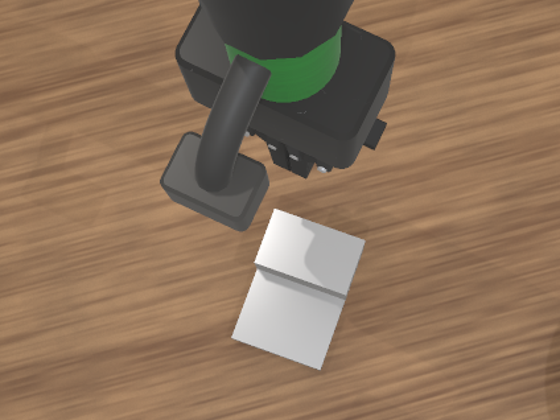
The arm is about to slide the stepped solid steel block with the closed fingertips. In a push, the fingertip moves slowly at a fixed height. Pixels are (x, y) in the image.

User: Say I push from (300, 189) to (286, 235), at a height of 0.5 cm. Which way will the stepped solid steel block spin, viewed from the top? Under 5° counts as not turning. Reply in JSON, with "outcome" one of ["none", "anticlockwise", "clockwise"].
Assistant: {"outcome": "anticlockwise"}
